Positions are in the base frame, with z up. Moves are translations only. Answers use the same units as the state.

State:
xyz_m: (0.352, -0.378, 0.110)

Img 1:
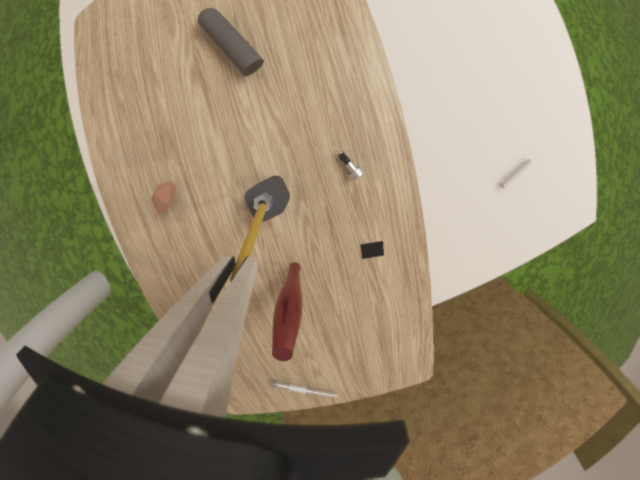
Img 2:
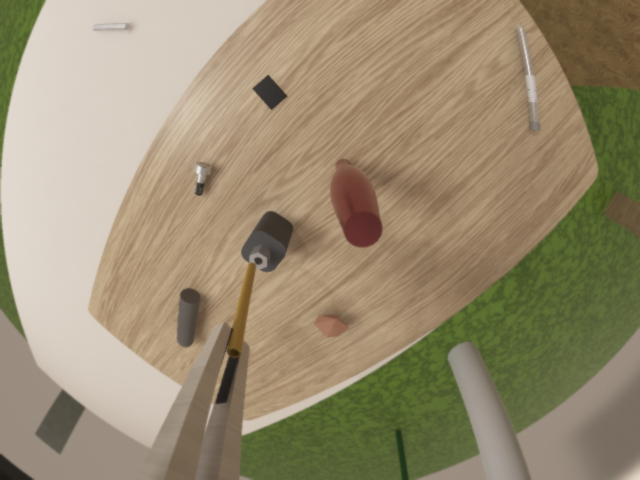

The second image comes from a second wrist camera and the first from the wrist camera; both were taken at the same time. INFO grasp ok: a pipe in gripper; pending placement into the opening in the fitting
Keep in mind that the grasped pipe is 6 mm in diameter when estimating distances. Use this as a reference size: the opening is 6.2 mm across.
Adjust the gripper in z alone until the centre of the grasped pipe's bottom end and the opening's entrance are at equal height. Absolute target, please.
(0.352, -0.378, 0.099)
